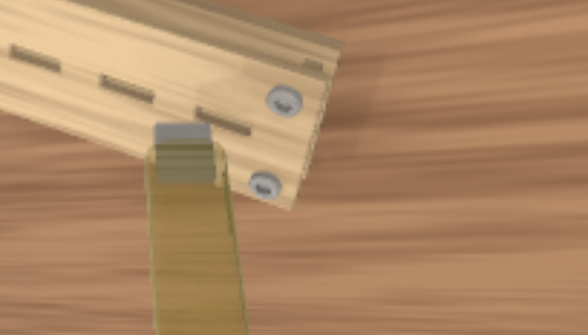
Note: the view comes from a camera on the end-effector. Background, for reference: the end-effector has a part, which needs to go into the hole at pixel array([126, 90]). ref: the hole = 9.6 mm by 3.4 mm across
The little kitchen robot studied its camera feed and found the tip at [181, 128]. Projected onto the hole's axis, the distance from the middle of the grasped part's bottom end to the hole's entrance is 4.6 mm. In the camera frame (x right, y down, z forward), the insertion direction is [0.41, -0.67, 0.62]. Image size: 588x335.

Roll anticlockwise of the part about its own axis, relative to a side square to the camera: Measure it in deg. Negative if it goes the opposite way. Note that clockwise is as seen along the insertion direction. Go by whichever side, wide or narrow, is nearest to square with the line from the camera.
-8
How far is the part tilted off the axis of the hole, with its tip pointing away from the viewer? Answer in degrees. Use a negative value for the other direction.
+12
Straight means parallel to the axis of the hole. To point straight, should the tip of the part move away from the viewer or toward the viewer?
toward
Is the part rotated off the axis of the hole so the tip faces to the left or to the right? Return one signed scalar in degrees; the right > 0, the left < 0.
-21
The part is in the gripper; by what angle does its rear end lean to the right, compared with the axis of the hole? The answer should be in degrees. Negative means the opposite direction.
+21
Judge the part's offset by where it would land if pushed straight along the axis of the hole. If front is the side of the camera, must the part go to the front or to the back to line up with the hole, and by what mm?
To the back, 4 mm.
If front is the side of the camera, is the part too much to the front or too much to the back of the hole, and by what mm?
Too much to the front, 4 mm.
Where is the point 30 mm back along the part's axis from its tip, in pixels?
[195, 272]
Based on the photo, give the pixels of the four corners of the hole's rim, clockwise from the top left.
[101, 75], [153, 92], [151, 106], [100, 89]
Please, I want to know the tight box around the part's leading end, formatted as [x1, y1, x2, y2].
[155, 122, 208, 134]
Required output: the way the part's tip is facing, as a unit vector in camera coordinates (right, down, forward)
[0.00, -0.68, 0.73]
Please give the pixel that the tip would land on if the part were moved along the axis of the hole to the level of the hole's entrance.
[191, 109]
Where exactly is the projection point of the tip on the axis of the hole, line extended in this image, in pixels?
[115, 108]
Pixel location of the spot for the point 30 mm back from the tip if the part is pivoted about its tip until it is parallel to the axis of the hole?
[110, 267]
